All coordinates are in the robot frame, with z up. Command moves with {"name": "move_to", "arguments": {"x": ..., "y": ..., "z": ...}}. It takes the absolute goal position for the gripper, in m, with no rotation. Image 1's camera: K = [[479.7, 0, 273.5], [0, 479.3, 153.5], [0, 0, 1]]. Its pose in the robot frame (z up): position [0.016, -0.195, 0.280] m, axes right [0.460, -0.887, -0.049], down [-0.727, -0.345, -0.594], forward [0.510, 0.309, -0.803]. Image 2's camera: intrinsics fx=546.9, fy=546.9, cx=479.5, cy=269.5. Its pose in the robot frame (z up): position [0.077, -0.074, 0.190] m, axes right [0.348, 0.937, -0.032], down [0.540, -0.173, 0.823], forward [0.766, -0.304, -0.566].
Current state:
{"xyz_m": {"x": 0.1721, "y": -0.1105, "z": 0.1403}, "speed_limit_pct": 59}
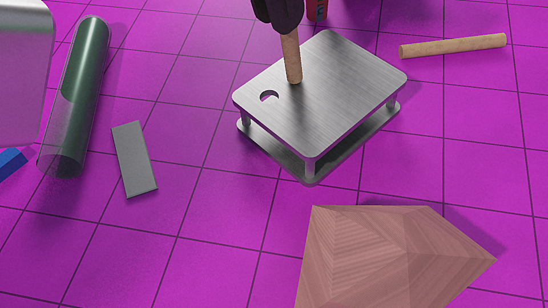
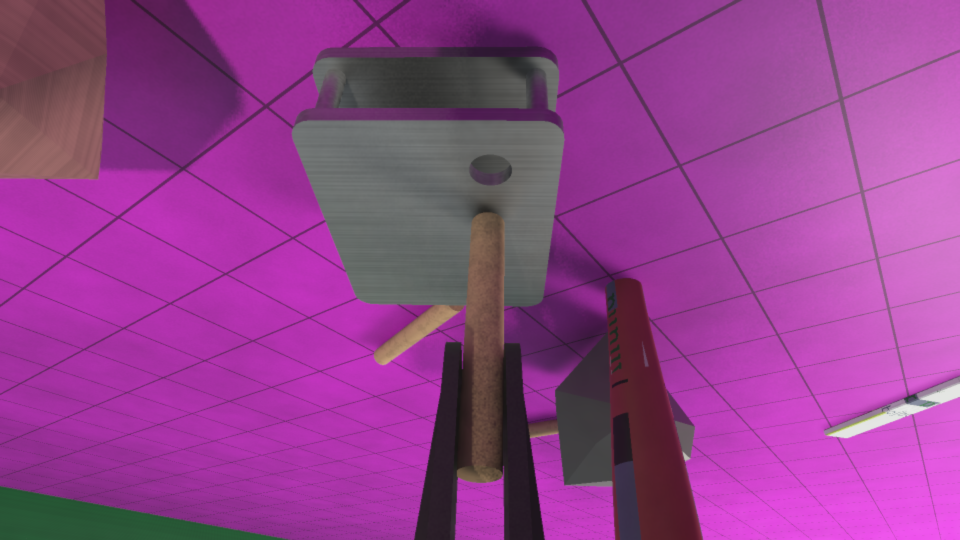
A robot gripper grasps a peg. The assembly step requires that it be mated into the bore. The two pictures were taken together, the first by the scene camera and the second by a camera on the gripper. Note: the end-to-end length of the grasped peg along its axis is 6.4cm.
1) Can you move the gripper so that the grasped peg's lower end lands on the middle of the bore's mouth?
{"name": "move_to", "arguments": {"x": 0.1554, "y": -0.1040, "z": 0.1389}}
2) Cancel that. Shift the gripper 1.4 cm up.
{"name": "move_to", "arguments": {"x": 0.1721, "y": -0.1105, "z": 0.1543}}
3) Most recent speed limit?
59%
